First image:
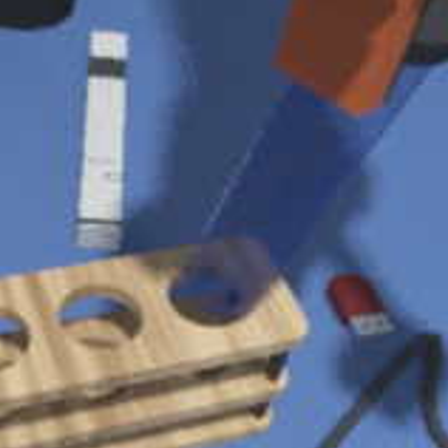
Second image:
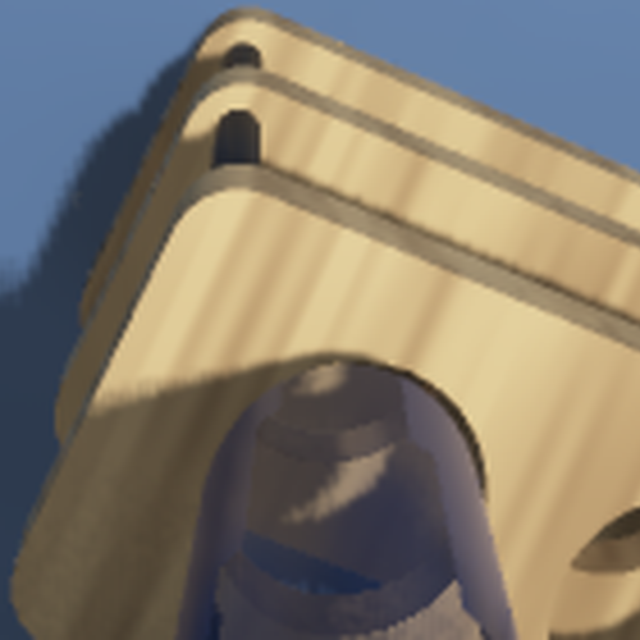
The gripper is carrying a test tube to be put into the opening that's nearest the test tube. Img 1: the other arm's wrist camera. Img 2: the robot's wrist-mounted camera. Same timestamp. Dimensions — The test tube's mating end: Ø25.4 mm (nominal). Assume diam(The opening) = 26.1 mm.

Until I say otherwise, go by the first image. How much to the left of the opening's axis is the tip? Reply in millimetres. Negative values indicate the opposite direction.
-3.1
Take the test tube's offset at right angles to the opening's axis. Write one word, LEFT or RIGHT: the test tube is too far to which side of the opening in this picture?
RIGHT
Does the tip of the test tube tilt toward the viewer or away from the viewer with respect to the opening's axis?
away
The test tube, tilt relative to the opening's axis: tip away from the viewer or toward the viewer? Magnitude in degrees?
5° away
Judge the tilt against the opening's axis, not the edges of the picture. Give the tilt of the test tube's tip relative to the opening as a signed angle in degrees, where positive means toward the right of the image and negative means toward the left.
-12°
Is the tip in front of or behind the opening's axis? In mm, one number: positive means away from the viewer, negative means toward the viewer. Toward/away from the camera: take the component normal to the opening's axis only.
-0.6
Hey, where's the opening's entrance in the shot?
[208, 295]
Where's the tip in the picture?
[221, 285]
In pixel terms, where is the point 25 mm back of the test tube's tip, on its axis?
[251, 236]
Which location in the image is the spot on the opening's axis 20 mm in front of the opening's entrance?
[219, 250]
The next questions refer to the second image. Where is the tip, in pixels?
[340, 514]
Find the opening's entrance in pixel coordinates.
[350, 499]
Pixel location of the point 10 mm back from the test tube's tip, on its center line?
[342, 564]
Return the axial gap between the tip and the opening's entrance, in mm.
6.5
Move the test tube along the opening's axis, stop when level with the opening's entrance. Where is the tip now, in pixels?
[337, 469]
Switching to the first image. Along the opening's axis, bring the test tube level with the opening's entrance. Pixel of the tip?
[217, 299]
